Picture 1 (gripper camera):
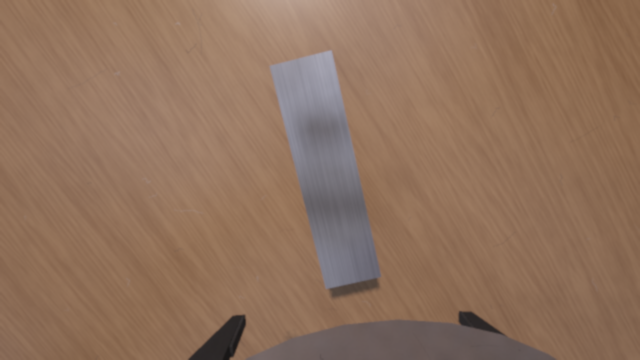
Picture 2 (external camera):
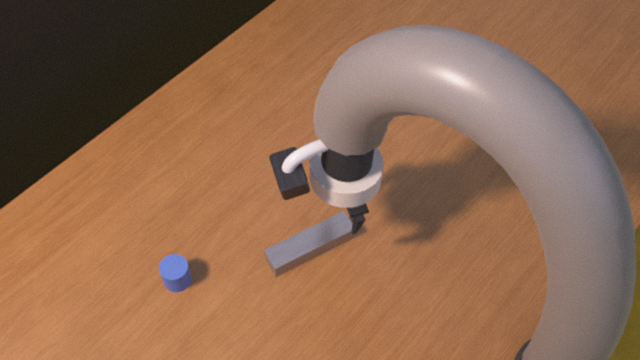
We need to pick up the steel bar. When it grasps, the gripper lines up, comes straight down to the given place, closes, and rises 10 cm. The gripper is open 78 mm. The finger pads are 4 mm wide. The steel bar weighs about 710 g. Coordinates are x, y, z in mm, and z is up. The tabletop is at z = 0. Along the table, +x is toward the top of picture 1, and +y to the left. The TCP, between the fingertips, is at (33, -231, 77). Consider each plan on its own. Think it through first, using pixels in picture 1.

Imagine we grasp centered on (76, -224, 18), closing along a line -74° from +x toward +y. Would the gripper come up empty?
Open fingertips: (259, 196) and (399, 156)
Their height above the table: 18 mm
Way in: clear.
The fingers overlap it by 6 mm from their tips.
Width at the pads: 30 mm
Once gripped, the pads press on it head-on.
Weight: about 710 g
Center of mass: (328, 174), 1 mm horizontally from the middle of where it's gripped
The pads can hold that.
Answer: No.

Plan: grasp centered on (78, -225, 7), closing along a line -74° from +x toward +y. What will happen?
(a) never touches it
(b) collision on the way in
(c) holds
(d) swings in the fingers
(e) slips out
Open fingertips: (264, 188) and (395, 151)
Their height above the table: 7 mm
Way in: clear.
The fingers overlap it by 18 mm from their tips.
Width at the pads: 30 mm
Once gripped, the pads press on it head-on.
Weight: about 710 g
Center of mass: (328, 174), 1 mm horizontally from the middle of where it's gripped
The pads can hold that.
Answer: c

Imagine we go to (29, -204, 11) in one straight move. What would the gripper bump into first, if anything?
Path of the gripper's tip: (351, 317) to (293, 253)
Height above the table: 77 mm to 11 mm
After 58 mm, a finger hits the steel bar at (374, 257).
Answer: The steel bar

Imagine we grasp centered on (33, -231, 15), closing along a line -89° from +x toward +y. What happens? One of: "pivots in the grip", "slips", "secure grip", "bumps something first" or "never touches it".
Open fingertips: (272, 252) and (409, 249)
Their height above the table: 15 mm
Way in: clear.
The fingers overlap it by 10 mm from their tips.
Width at the pads: 32 mm
Once gripped, the pads press on it about 10° from head-on.
Weight: about 710 g
Center of mass: (328, 174), 45 mm horizontally from the middle of where it's gripped
That's more twist than the pads can resist.
Answer: pivots in the grip

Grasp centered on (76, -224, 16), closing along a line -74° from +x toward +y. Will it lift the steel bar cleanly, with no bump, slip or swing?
Open fingertips: (260, 195) and (398, 156)
Their height above the table: 16 mm
Way in: clear.
The fingers overlap it by 9 mm from their tips.
Width at the pads: 30 mm
Once gripped, the pads press on it head-on.
Weight: about 710 g
Center of mass: (328, 174), 0 mm horizontally from the middle of where it's gripped
The pads can hold that.
Answer: Yes.
